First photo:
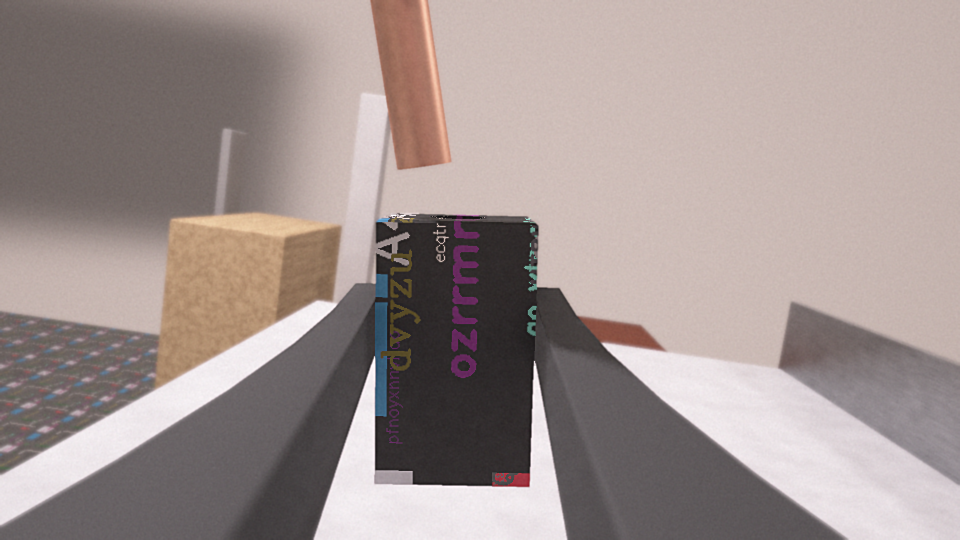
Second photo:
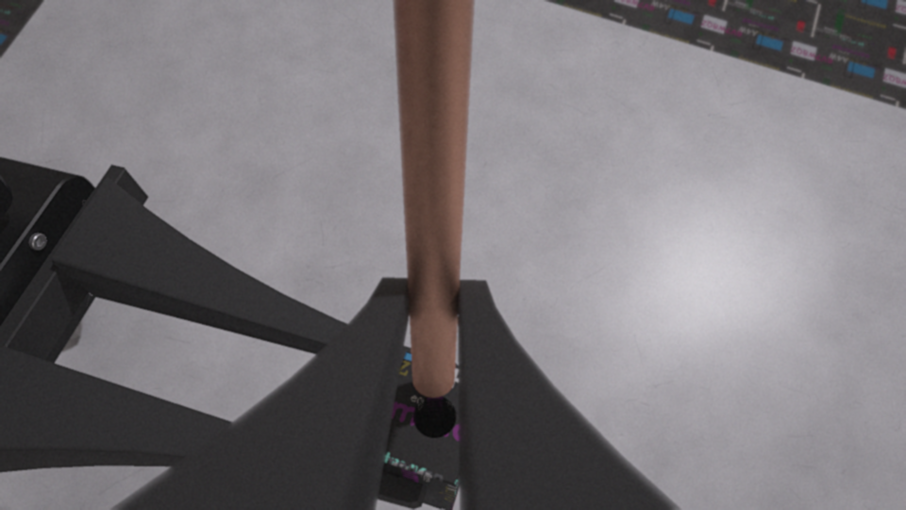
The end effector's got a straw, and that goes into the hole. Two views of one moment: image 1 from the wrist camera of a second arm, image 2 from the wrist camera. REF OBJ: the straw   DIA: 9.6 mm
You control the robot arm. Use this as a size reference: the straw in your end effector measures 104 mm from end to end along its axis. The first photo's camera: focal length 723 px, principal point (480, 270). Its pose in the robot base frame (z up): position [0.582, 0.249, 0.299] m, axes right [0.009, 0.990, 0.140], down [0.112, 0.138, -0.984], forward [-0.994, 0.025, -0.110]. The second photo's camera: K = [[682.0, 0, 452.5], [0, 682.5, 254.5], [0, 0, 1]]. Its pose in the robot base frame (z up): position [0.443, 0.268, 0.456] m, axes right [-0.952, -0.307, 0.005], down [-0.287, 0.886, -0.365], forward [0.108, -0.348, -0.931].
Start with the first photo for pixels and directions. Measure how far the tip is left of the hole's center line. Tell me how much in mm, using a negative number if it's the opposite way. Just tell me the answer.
6.1

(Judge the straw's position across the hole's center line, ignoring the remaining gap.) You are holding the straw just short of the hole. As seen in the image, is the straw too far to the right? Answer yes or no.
No
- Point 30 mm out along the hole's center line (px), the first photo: (461, 42)
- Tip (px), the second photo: (433, 378)
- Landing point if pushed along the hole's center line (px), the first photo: (423, 217)
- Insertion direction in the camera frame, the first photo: [-0.02, 0.99, 0.13]
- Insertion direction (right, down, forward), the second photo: [-0.02, 0.47, 0.88]
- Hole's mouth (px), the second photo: (434, 416)
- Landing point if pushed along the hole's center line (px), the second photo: (433, 389)

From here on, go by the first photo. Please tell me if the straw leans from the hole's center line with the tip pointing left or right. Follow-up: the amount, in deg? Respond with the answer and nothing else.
Right, 10°

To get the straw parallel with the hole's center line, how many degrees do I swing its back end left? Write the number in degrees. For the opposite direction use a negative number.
-10
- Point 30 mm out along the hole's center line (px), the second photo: (434, 376)

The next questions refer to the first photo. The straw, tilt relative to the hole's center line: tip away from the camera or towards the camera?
Away

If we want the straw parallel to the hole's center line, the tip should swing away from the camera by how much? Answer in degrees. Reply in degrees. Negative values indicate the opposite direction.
-3

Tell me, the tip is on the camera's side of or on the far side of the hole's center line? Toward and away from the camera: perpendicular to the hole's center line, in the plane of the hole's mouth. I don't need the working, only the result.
Camera's side

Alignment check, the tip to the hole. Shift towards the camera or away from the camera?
Away
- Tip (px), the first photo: (424, 166)
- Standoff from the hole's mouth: 8.8 mm
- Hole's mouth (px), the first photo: (458, 217)
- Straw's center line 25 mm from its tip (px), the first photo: (401, 15)
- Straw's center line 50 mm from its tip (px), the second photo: (433, 238)
